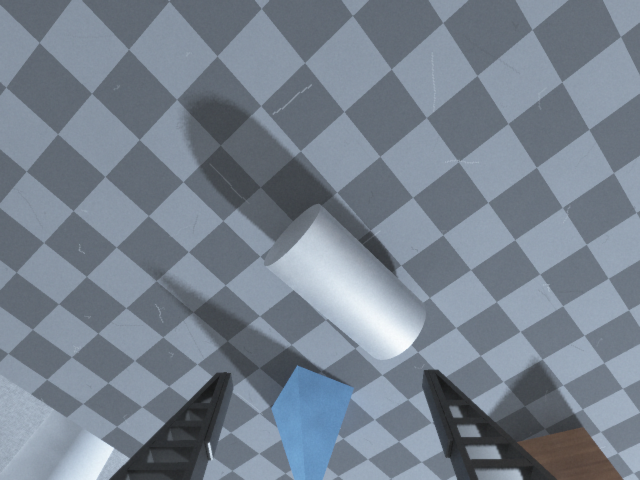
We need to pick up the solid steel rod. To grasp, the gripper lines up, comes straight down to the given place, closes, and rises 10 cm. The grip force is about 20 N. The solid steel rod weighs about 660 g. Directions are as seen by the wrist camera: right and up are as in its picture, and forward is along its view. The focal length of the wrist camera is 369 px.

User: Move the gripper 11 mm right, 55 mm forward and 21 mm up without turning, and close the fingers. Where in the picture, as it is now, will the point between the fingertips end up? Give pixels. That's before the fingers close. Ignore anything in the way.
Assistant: (347, 290)

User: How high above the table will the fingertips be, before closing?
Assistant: 25 mm

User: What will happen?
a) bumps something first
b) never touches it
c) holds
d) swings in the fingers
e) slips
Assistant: e

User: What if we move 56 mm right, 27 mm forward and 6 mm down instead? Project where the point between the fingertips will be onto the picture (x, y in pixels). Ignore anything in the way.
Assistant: (465, 369)

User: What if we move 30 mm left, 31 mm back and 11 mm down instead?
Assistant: (207, 474)

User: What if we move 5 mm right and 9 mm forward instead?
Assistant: (340, 369)

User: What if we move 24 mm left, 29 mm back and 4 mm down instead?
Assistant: (230, 438)
